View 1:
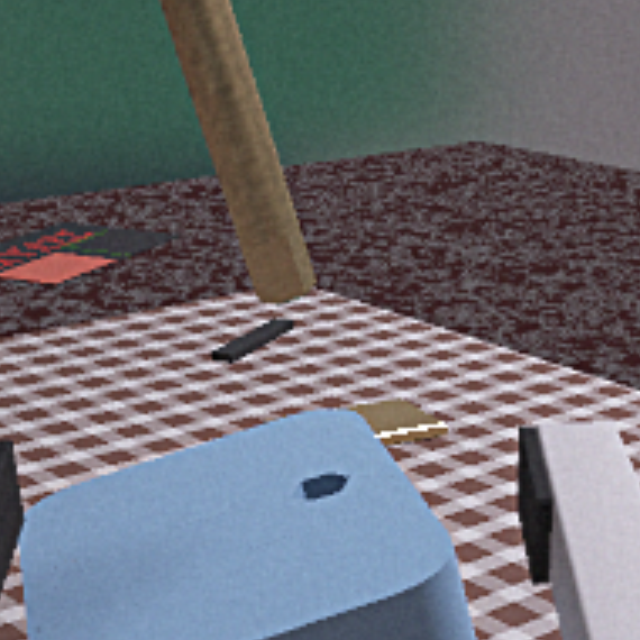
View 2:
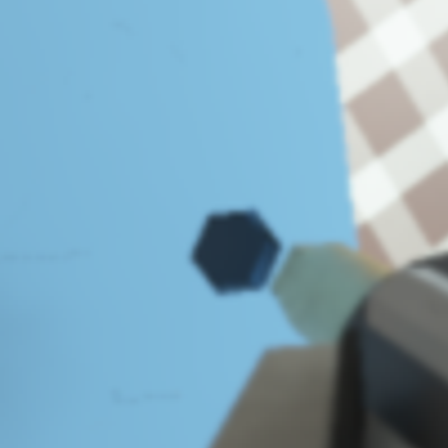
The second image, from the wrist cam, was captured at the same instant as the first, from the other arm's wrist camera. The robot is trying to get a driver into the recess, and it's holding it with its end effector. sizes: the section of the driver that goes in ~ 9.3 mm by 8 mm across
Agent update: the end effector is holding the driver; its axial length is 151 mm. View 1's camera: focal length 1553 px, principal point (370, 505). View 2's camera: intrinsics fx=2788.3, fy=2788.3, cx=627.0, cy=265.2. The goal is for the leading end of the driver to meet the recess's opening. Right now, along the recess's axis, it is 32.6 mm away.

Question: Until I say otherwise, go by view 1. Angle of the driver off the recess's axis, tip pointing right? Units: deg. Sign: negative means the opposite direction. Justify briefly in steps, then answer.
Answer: Tip at (288, 295)
30 mm back along its center line: (227, 102)
If it were straight, that would be at (235, 99)
The difference has a component of 8.6 px left
At about 6.99 px/mm, that's 8.6 / 6.99 = 1.2 mm
Its tail end leans asin(1.2 / 30) = 2° that way, so its tip points right
=> 2
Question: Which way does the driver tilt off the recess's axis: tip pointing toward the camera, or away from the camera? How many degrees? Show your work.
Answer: If it were straight, the driver would be seen about 73° from end-on
It's seen about 72° from end-on
Its tail end leans 73 - 72 = 1° toward the camera, so its tip points away from the camera
=> 1 deg away
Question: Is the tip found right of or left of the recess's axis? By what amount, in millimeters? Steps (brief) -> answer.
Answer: Tip at (288, 295), recess at (320, 486)
Gap along the axis ≈ 32.6 mm
Pushed straight in, it lands at (340, 484)
Its miss has a component of 19.5 px right
Scale that way ≈ 6.22 px/mm
Offset = 19.5 / 6.22 = 3.1 mm
=> 3.1 mm right
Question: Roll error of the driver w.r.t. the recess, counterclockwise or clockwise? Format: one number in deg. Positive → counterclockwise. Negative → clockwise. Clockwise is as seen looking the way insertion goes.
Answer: -5
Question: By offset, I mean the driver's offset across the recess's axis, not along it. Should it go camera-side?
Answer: No.
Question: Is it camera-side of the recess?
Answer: Yes.
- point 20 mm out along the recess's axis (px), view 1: (289, 373)
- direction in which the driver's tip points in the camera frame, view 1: [0.27, 0.86, 0.44]
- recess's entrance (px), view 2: (236, 252)
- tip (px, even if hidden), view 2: (318, 285)
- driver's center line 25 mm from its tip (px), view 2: (354, 311)
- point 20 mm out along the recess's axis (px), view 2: (264, 263)
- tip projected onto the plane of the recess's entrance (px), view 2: (266, 264)
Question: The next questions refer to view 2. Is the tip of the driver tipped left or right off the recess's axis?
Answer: right
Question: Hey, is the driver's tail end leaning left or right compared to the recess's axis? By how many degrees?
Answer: 2 deg left
